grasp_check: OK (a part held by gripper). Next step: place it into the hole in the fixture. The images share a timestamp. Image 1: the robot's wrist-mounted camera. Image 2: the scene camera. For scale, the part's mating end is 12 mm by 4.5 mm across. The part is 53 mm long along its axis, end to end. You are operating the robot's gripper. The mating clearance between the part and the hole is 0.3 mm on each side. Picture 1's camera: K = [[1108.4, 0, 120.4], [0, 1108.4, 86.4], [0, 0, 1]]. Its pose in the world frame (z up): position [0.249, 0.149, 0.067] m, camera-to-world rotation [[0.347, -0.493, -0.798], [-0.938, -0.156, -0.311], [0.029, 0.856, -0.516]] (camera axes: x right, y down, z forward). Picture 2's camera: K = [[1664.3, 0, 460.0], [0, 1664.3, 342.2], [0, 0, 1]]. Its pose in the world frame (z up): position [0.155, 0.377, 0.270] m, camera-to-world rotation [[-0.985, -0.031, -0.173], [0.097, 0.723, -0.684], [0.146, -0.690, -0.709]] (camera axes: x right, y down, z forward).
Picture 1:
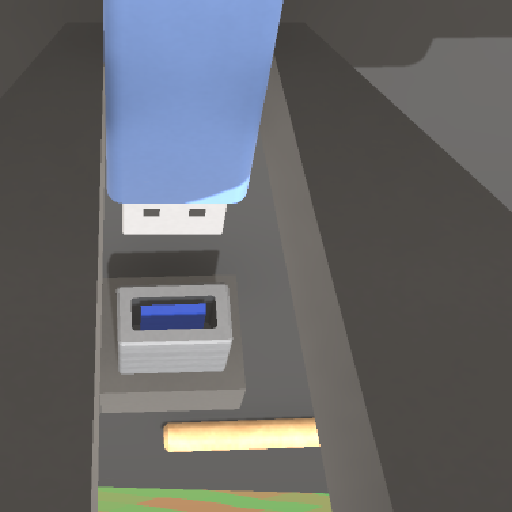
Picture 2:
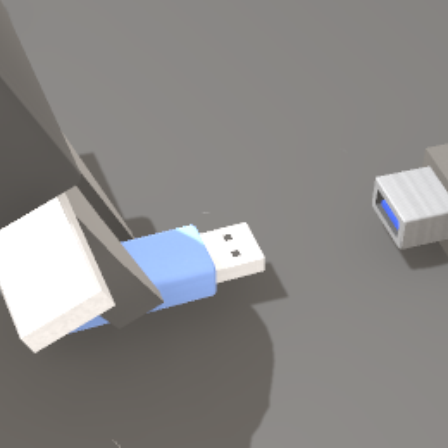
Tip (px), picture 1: x=171, y=218
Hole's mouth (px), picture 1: x=173, y=312
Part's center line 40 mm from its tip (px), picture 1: x=188, y=12
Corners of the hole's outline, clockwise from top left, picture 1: x=130, y=297, x=215, y=295, x=217, y=328, x=132, y=330
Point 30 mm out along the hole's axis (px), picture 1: x=183, y=230
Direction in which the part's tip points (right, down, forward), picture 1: [0.00, 0.57, 0.82]
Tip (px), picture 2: x=255, y=246
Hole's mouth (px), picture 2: x=387, y=213
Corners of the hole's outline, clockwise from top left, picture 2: x=377, y=188, x=399, y=222, x=397, y=238, x=375, y=204
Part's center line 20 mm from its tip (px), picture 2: x=170, y=268
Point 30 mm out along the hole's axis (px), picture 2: x=268, y=238
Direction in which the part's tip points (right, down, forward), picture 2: [0.90, -0.26, 0.35]
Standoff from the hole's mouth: 34 mm
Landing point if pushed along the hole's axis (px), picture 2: x=389, y=217
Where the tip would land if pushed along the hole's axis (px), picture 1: x=163, y=313

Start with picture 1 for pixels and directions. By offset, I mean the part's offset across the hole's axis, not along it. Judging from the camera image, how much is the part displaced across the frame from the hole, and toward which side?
2 mm toward the left

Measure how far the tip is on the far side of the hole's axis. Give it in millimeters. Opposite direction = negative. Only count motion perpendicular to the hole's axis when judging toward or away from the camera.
0

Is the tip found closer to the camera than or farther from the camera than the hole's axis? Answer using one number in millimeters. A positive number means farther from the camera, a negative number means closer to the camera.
0

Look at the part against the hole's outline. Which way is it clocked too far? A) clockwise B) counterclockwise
A

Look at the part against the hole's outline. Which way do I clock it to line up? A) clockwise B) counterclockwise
B

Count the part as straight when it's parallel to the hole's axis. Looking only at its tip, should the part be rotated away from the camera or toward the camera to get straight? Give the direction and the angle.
Away from the camera, 4°

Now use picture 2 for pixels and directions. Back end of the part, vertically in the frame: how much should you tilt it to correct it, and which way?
2°, up

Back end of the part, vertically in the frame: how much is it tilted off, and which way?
2°, down
